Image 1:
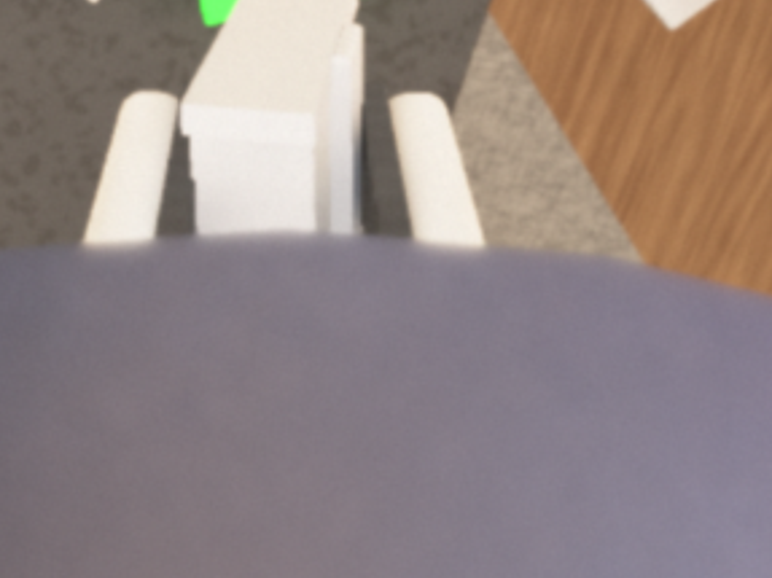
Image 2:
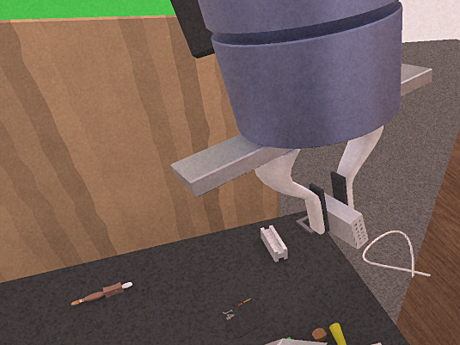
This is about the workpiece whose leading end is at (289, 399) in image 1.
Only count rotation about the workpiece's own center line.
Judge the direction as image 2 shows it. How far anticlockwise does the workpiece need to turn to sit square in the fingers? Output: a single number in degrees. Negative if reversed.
-11

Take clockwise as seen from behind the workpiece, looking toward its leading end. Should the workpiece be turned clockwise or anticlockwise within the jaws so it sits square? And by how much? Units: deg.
Anticlockwise, 11°

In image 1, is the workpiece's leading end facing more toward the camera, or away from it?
Away

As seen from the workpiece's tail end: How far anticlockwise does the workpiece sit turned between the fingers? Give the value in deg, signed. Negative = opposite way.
-11
